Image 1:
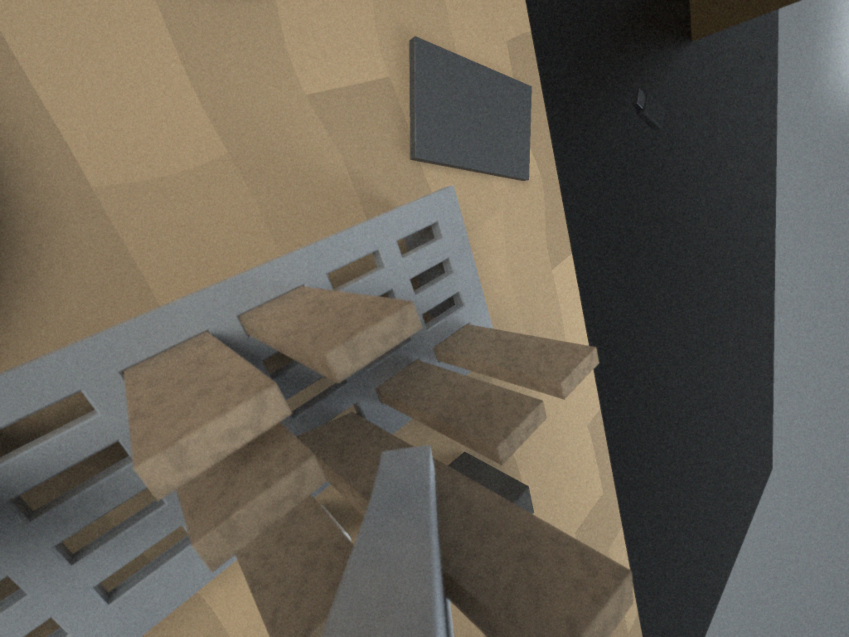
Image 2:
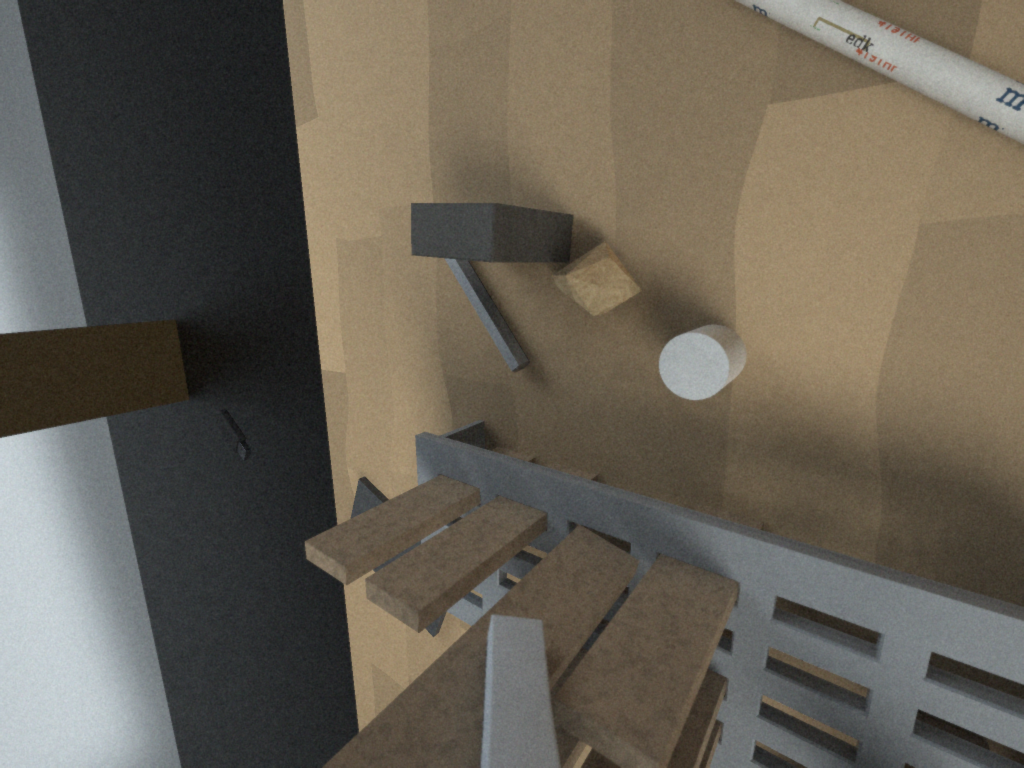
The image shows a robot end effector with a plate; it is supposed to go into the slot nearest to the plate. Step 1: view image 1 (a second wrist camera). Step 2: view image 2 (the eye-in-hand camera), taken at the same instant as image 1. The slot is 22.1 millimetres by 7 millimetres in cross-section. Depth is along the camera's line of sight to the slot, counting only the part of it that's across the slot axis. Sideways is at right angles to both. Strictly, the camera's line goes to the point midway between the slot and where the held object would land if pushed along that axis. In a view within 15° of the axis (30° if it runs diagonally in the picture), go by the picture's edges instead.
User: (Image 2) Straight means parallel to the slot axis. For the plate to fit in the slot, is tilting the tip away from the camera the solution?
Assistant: Yes

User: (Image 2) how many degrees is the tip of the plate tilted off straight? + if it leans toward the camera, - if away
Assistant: +2.0°

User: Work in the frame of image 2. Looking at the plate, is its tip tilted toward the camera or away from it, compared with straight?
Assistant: toward

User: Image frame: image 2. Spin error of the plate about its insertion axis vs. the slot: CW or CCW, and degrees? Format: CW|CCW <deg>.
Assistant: CW 13.2

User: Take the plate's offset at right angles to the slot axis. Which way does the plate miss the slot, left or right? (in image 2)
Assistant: right

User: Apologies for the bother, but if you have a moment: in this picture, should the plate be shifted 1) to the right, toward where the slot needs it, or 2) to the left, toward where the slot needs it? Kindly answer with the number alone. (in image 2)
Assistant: 2
